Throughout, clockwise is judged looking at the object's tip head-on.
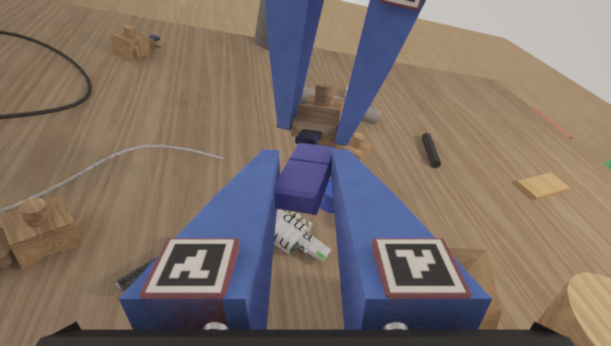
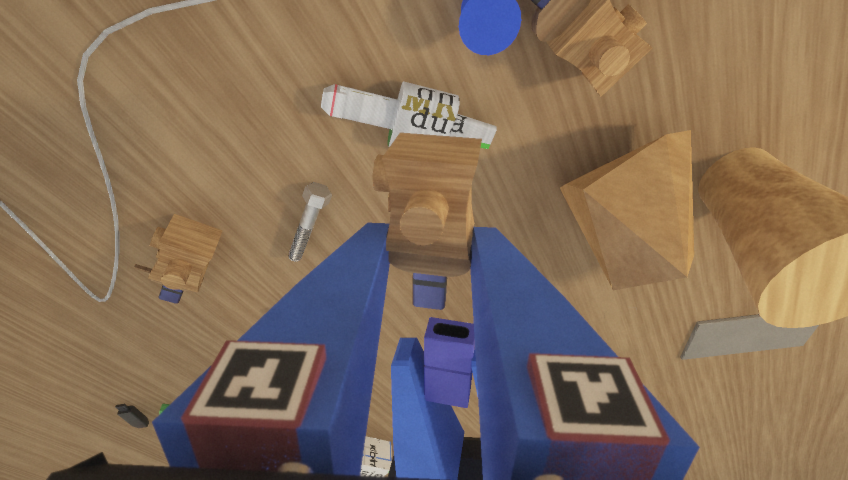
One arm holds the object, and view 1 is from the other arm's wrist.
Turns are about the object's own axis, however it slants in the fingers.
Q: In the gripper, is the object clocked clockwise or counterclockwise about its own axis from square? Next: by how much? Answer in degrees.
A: 8 degrees counterclockwise

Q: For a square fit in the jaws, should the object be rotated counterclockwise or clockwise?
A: Clockwise

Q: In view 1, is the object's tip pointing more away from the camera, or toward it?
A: Toward
